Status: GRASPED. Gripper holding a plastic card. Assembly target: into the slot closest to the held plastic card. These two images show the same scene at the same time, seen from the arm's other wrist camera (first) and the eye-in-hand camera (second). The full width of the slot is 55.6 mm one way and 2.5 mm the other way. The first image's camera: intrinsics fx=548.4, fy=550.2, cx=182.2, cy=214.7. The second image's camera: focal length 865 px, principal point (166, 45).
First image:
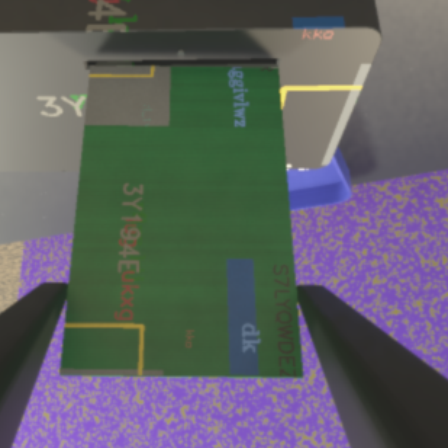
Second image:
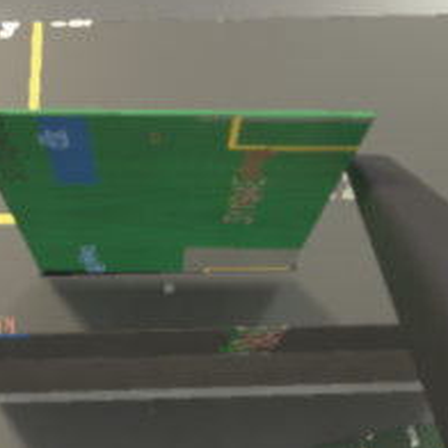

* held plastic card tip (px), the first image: (184, 67)
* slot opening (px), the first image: (181, 64)
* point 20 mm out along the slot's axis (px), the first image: (180, 121)
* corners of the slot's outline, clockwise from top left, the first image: (85, 62), (278, 59), (276, 65), (87, 68)
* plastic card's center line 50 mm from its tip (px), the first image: (182, 227)
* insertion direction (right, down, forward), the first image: [0.01, -0.91, 0.42]
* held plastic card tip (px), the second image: (164, 270)
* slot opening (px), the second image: (168, 267)
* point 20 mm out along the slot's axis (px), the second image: (168, 242)
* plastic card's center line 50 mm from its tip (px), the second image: (165, 198)
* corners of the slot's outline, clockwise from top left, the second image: (42, 264), (293, 258), (294, 269), (41, 276)
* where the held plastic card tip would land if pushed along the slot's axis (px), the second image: (164, 272)
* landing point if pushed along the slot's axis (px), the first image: (184, 61)
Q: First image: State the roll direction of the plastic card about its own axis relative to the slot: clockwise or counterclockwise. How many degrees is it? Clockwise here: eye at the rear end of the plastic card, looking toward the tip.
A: clockwise, 2°
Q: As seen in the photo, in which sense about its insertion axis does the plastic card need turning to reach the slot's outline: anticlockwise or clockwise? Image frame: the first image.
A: anticlockwise
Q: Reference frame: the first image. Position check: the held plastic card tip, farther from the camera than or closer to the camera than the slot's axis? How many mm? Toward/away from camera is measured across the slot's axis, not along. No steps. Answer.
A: closer, 1.2 mm
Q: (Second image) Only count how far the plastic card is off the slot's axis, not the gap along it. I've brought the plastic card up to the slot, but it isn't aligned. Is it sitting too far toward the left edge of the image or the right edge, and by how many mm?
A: The left edge, 0.9 mm
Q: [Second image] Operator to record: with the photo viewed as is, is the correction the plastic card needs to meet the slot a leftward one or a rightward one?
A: Rightward
